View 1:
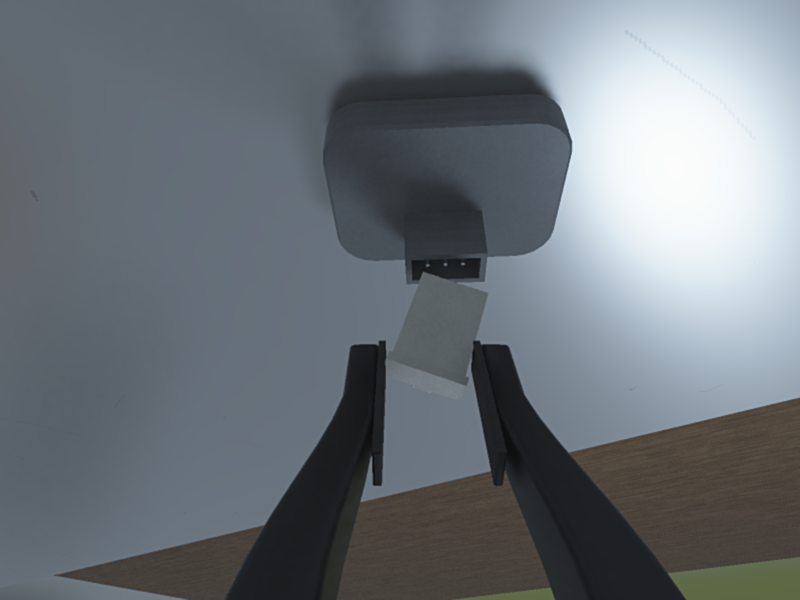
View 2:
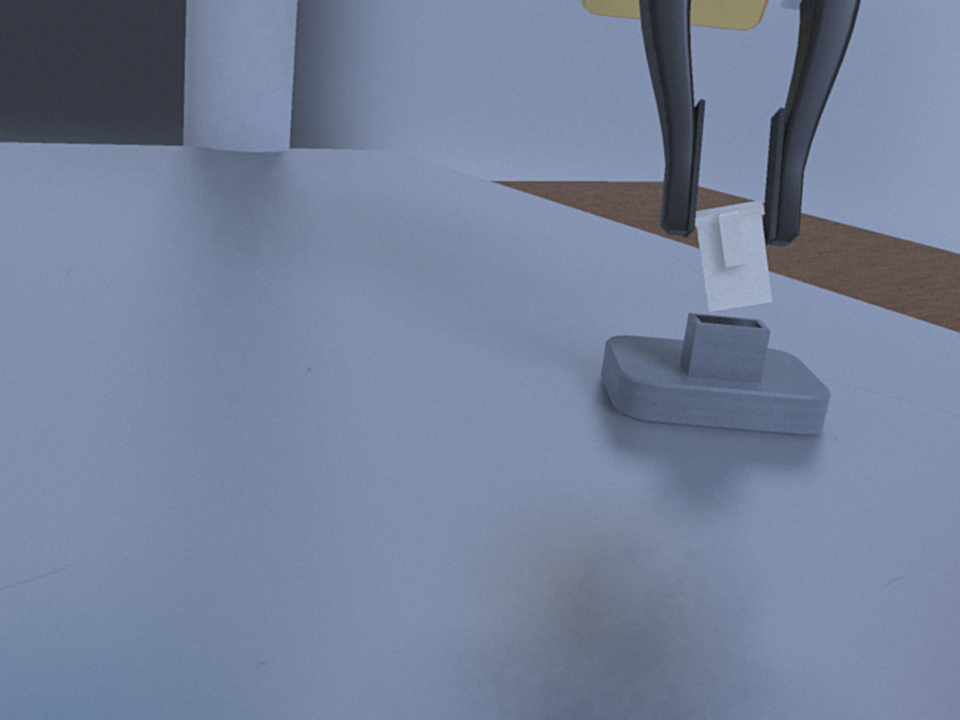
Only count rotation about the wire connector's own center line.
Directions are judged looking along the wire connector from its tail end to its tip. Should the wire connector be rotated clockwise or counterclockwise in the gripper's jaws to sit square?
Counterclockwise

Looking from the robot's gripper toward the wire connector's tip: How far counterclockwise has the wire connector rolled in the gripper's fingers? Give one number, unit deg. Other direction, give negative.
-7
